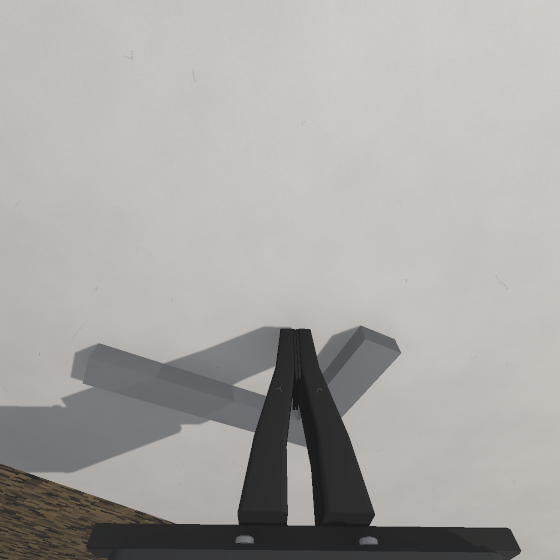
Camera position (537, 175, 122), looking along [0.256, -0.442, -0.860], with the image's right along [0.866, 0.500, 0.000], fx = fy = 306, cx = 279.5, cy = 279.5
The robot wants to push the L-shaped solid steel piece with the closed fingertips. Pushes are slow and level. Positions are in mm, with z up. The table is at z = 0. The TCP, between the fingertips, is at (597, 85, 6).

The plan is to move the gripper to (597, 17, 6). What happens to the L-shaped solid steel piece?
It slides along with almost no turn.
